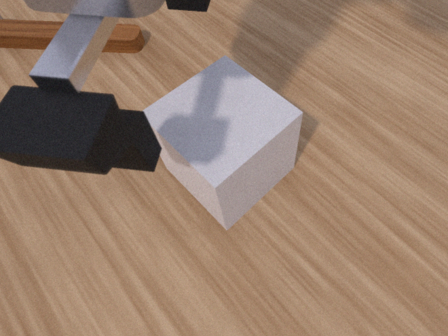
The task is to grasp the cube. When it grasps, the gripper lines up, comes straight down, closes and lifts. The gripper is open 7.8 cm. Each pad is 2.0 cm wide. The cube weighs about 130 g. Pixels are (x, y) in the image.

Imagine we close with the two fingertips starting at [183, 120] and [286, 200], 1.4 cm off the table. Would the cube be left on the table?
No
